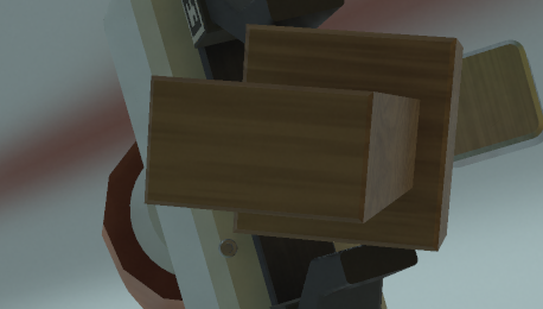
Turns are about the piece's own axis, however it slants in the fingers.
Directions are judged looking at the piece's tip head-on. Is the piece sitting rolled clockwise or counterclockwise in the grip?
Clockwise

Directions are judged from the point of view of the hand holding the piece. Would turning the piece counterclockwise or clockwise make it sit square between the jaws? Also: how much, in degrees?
Clockwise, 21°

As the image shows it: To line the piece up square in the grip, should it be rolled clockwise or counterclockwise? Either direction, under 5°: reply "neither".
Counterclockwise
